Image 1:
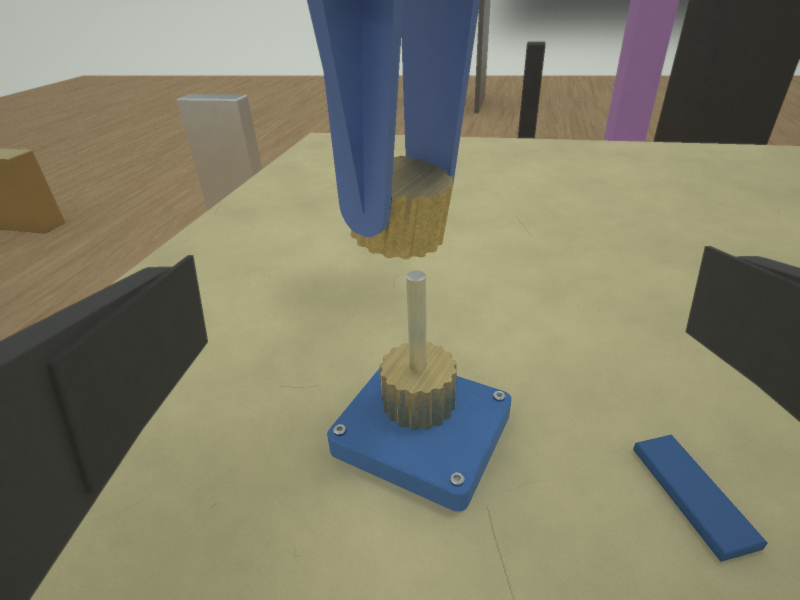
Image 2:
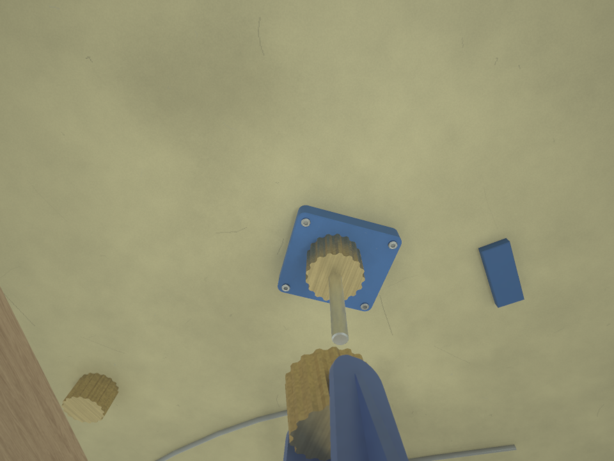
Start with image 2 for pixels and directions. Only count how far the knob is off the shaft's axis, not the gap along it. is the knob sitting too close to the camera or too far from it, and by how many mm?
too far from the camera, 1 mm
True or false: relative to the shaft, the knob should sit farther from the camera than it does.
False
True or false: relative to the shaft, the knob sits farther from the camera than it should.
True
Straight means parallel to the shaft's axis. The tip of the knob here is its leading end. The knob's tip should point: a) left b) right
b
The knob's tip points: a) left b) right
a
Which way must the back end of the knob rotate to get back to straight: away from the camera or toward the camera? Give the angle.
Toward the camera, 3°
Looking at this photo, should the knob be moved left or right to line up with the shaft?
It should be moved right.
